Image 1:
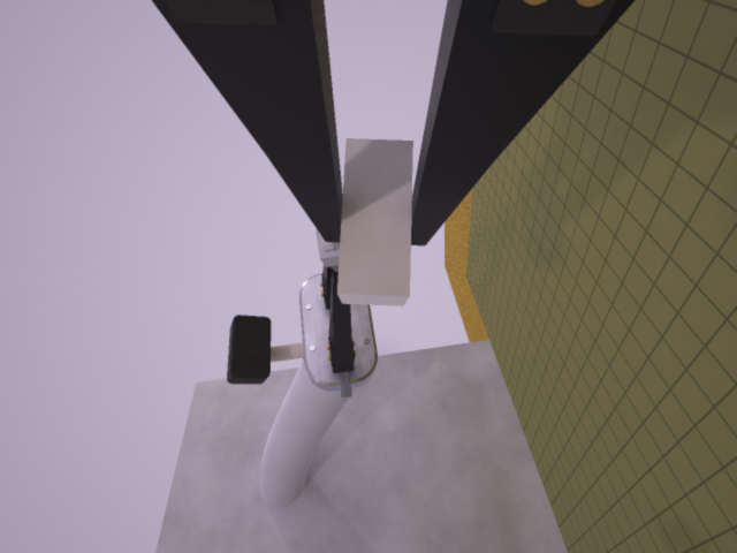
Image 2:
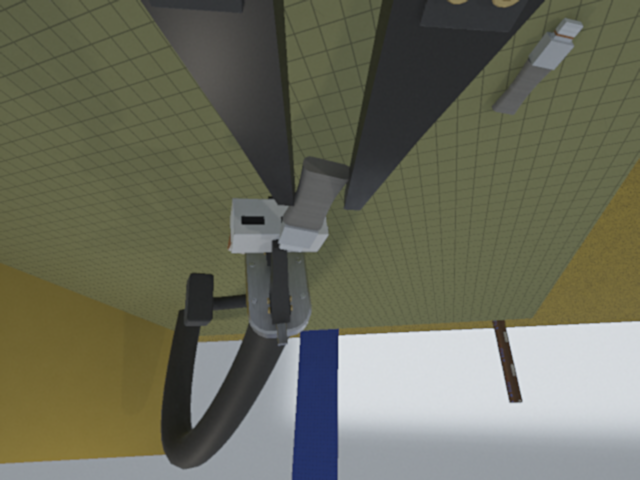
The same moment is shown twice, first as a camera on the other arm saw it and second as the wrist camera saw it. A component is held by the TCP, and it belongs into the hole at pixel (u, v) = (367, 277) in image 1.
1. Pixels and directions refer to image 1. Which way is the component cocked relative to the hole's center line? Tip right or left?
Left

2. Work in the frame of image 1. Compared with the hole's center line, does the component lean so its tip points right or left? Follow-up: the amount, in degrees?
3° left

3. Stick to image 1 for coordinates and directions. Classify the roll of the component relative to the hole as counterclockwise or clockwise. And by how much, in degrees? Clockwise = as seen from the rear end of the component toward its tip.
12° clockwise

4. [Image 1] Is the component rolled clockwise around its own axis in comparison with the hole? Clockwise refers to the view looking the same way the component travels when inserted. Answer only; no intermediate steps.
Yes

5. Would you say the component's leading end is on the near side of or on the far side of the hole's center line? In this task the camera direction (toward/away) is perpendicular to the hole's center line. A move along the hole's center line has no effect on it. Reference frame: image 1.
Far side

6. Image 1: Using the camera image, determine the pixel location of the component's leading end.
(324, 231)

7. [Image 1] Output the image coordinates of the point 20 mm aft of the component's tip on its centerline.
(331, 243)

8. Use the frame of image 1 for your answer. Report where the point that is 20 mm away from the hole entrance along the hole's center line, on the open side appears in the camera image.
(367, 286)

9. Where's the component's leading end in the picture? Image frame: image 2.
(290, 246)

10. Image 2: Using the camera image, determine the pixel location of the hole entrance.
(252, 220)

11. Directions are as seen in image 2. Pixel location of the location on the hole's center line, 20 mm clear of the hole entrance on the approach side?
(256, 202)

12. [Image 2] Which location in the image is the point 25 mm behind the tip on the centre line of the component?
(301, 224)

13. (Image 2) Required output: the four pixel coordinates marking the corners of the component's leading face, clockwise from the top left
(280, 241), (301, 245), (300, 252), (279, 248)

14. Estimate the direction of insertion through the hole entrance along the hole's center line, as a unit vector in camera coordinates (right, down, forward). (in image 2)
[-0.27, 0.42, 0.87]

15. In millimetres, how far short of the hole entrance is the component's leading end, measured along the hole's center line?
3.7 mm

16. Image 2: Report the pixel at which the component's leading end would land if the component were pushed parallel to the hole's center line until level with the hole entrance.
(289, 249)

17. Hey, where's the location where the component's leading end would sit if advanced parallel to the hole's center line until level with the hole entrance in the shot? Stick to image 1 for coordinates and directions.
(323, 228)
